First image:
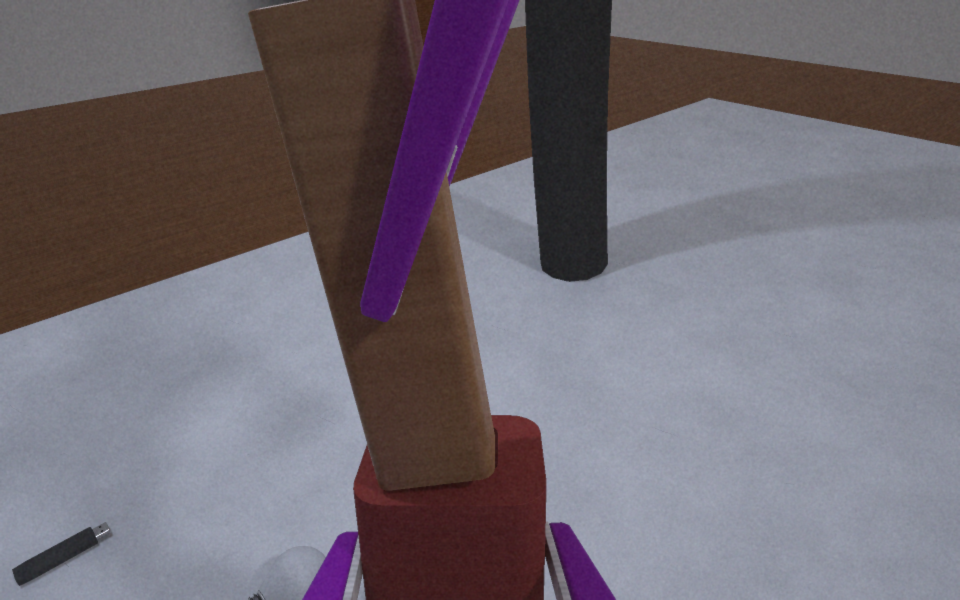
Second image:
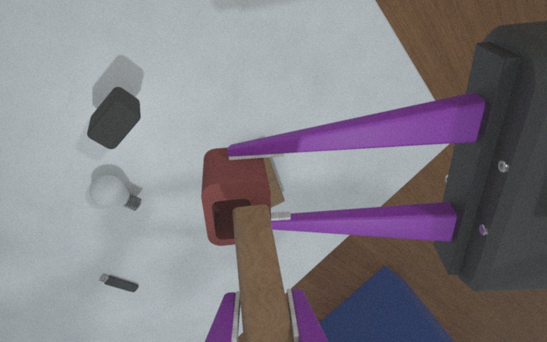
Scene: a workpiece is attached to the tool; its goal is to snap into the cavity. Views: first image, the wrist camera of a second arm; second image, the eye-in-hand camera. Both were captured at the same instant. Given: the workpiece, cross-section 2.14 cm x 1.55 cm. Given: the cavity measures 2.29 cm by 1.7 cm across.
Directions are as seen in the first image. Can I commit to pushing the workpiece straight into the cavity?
Not yet. Tilt the workpiece's rear end 8° to the right, pivoting on its tip. Shift the workpiece 1 mm to the right and 8 mm away from the viewer. Then slide it straight in.
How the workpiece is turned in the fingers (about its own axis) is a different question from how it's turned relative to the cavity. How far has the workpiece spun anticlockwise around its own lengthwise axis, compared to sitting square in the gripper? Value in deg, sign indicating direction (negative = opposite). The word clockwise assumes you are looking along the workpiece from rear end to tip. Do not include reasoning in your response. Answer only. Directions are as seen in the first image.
0
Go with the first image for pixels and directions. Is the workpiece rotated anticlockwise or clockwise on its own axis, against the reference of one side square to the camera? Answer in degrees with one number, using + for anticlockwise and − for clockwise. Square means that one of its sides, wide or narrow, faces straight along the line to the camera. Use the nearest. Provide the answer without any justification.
-13
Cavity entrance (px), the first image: [441, 447]
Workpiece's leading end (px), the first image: [438, 458]
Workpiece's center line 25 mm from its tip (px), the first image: [412, 340]
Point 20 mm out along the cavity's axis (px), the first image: [437, 358]
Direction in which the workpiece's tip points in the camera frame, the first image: [0.16, 0.92, 0.36]
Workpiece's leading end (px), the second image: [251, 222]
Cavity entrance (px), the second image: [232, 219]
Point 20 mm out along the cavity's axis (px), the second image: [234, 252]
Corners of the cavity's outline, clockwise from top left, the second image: [210, 201], [250, 198], [252, 236], [216, 240]
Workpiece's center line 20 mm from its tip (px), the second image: [256, 260]
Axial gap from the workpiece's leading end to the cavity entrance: 3 mm
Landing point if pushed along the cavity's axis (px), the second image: [250, 217]
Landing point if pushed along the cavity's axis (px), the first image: [439, 472]
